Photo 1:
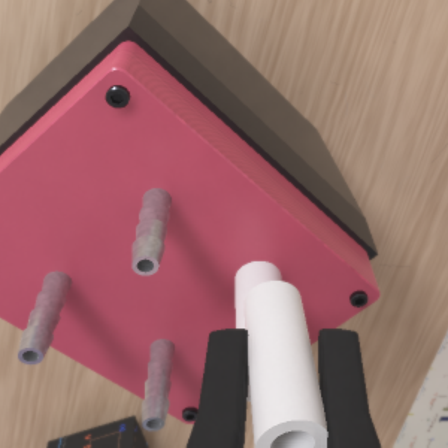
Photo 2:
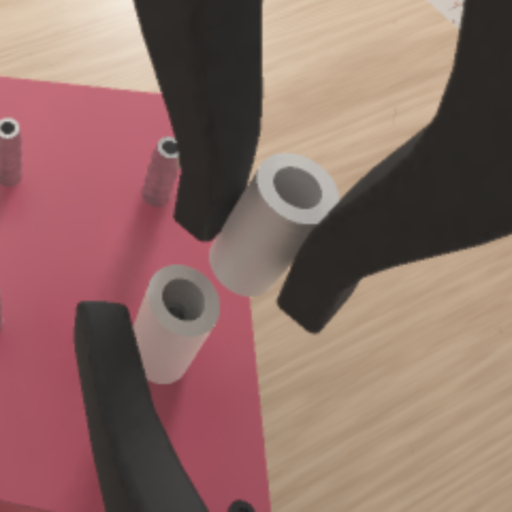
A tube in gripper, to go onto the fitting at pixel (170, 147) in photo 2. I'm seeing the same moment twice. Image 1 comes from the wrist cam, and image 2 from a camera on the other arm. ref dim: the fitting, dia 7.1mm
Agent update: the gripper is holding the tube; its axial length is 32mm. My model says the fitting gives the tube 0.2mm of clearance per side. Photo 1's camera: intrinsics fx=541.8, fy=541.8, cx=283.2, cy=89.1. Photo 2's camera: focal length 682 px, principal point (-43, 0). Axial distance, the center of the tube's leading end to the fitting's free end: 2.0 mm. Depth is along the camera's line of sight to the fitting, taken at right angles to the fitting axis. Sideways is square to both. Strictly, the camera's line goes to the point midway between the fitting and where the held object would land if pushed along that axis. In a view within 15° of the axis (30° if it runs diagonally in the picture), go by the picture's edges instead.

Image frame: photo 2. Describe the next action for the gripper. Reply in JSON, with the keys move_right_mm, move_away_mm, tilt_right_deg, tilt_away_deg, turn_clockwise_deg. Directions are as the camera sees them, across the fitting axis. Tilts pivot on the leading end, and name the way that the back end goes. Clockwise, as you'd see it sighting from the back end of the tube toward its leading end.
{"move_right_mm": -21.5, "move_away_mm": 18.9, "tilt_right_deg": -2, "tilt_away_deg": -2, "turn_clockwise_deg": 0}
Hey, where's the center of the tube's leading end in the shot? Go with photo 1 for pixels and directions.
(272, 302)
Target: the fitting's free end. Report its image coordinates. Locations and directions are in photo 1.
(145, 265)
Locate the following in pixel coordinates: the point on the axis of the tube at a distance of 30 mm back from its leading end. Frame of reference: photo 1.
(291, 436)
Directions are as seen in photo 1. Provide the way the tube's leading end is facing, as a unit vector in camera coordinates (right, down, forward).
[-0.13, -0.40, 0.91]
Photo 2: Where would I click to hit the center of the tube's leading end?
(241, 264)
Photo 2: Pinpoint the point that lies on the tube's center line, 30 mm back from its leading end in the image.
(294, 192)
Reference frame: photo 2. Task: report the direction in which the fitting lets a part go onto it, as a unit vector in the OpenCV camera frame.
[0.07, 0.68, 0.73]
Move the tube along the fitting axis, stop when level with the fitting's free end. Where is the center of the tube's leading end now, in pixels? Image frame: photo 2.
(239, 268)
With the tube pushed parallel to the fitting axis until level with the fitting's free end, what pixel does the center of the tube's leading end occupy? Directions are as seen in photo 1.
(271, 295)
